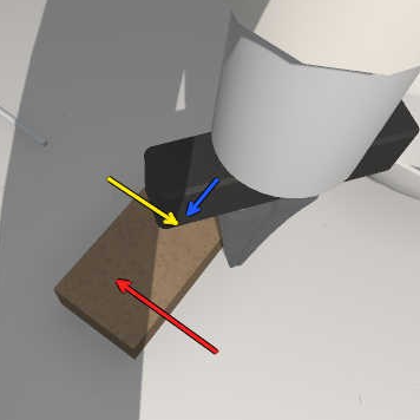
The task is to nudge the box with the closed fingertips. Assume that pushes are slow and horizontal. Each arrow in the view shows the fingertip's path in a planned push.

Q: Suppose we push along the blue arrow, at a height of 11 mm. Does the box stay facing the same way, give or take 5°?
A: Yes
